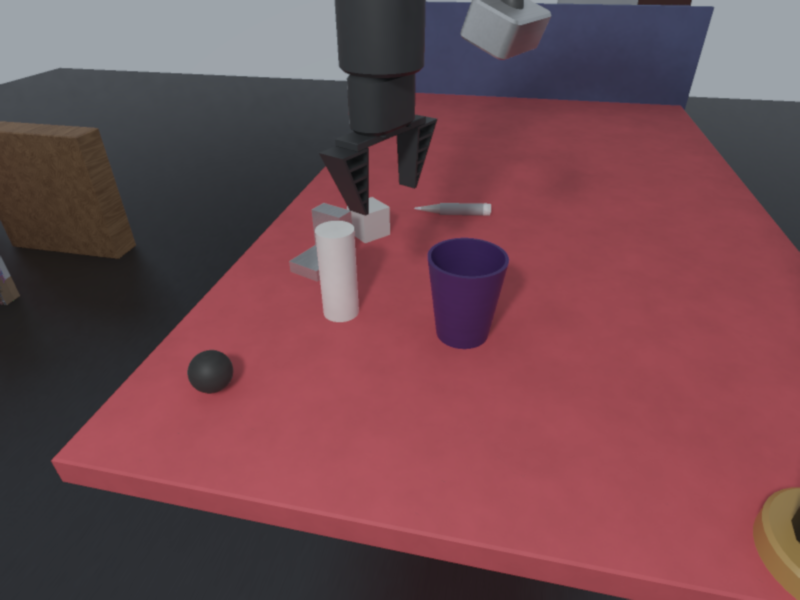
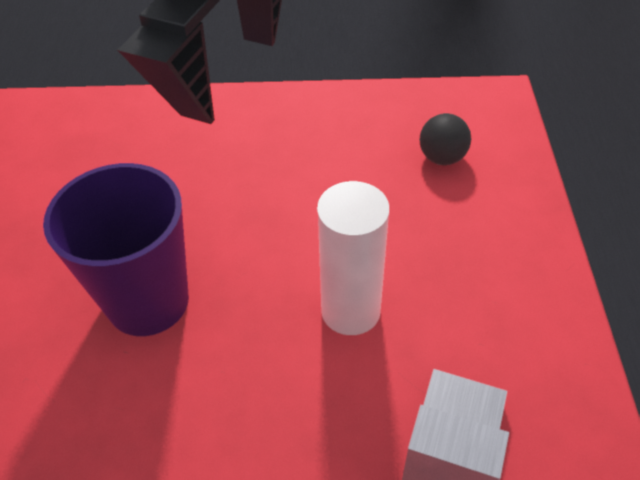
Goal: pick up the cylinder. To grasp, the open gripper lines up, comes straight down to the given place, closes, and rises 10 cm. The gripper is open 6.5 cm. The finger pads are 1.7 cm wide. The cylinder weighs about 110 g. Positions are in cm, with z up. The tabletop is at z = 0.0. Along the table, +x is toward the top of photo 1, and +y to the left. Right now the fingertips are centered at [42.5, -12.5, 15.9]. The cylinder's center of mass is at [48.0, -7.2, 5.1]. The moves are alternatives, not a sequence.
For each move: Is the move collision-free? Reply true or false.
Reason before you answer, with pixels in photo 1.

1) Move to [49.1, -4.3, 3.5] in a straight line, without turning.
Path of the gripper's tip: [384, 198] to [313, 279]
Height above the table: 15.9 cm to 3.5 cm
After 14.8 cm, the body of the gripper hits the cylinder at [321, 223].
Answer: false

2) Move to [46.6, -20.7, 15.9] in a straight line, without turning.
Path of the gripper's tip: [384, 198] to [474, 180]
Height above the table: 15.9 cm to 15.9 cm
Nothing is in the way.
Answer: true

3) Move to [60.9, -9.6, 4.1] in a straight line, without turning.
Path of the gripper's tip: [384, 198] to [367, 226]
Height above the table: 15.9 cm to 4.1 cm
After 10.6 cm, a finger hits the cylinder at [353, 226].
Answer: false

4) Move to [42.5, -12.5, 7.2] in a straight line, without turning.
Path of the gripper's tip: [384, 198] to [386, 283]
Height above the table: 15.9 cm to 7.2 cm
Nothing is in the way.
Answer: true

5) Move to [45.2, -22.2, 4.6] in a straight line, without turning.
Path of the gripper's tip: [384, 198] to [481, 290]
Height above the table: 15.9 cm to 4.6 cm
After 9.1 cm, a finger hits the cup at [459, 239].
Answer: false
